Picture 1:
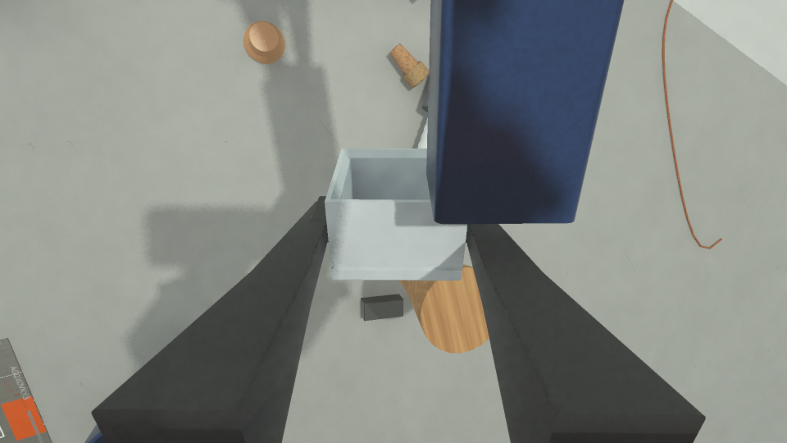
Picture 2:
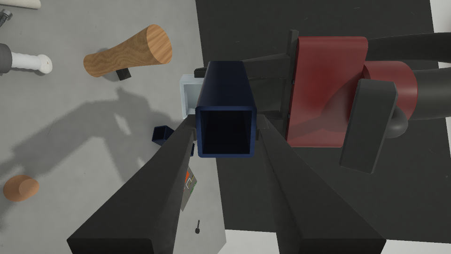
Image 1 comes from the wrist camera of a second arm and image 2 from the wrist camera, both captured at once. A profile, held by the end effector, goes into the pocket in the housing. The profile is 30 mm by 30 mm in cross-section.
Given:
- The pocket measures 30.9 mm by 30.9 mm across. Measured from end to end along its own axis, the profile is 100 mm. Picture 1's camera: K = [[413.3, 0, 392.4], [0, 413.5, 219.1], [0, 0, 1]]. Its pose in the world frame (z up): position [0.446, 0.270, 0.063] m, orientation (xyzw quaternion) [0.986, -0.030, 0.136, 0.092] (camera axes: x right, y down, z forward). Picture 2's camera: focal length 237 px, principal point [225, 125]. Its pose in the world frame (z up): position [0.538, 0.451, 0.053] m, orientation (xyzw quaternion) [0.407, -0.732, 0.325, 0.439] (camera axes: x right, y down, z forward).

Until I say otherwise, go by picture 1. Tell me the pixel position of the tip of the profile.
[491, 193]

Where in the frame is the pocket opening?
[397, 171]

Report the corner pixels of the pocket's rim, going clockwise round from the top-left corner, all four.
[350, 152], [444, 152], [455, 196], [338, 195]

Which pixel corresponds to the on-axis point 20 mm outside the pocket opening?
[397, 104]

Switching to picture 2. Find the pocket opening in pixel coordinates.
[201, 100]

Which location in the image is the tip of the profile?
[226, 78]

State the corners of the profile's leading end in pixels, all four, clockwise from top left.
[208, 60], [243, 60], [242, 94], [209, 94]

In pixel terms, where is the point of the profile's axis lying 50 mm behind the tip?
[226, 98]

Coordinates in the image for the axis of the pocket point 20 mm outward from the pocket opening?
[199, 108]

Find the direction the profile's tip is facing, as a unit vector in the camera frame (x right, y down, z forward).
[0.00, -0.46, 0.89]

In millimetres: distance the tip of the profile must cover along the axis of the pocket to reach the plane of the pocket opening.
5.1 mm

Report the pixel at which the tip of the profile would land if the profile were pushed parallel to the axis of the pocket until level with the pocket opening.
[225, 76]

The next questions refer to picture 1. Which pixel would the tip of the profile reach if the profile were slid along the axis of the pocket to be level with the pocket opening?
[489, 211]

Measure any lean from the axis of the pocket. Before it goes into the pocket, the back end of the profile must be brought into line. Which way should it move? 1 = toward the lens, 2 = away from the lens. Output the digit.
1

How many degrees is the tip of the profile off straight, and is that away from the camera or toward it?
2°, toward the camera

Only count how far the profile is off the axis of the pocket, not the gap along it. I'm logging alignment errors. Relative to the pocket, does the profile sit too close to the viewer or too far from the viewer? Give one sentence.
It sits too close to the viewer.

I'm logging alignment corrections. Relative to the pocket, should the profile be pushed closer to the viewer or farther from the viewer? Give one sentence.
It should be pushed farther from the viewer.

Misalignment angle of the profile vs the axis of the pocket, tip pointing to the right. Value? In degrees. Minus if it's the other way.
+1

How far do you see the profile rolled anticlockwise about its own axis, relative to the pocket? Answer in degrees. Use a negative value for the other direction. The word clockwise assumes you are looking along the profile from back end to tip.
0

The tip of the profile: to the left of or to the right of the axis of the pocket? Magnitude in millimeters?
Right, 25.3 mm

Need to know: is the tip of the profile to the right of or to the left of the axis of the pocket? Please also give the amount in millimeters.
Right, 25.3 mm
